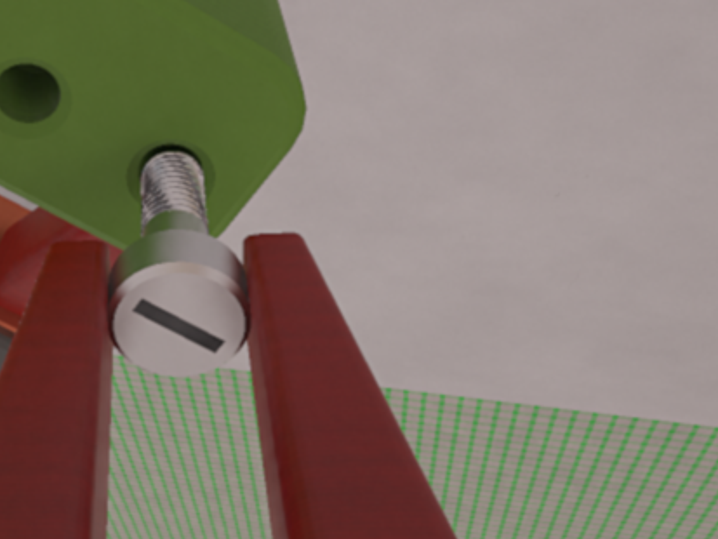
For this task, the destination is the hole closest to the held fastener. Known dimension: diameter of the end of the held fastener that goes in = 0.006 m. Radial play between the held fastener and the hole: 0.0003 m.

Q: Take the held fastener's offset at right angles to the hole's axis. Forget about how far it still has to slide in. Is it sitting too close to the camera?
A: Yes
